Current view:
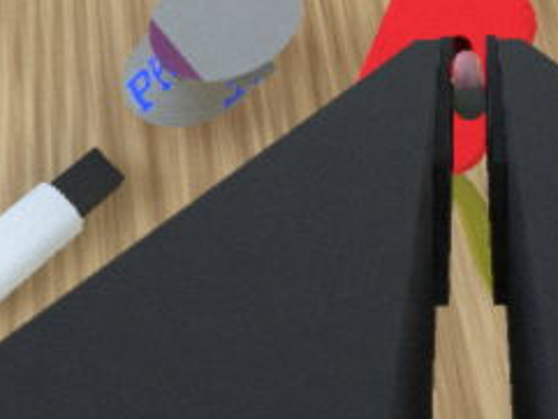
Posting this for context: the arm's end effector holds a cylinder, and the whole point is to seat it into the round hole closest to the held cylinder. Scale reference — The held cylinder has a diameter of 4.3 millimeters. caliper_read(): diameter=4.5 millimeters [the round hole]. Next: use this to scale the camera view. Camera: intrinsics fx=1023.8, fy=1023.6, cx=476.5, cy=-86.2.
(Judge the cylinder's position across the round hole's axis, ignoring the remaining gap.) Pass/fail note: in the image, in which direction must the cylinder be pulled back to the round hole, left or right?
Left
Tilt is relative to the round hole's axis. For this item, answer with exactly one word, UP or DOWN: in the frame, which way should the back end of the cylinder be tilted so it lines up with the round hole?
DOWN
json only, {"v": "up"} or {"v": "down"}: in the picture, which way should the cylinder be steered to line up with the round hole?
{"v": "up"}
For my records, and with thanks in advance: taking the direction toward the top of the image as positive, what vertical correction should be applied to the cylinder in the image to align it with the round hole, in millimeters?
+0.8 mm
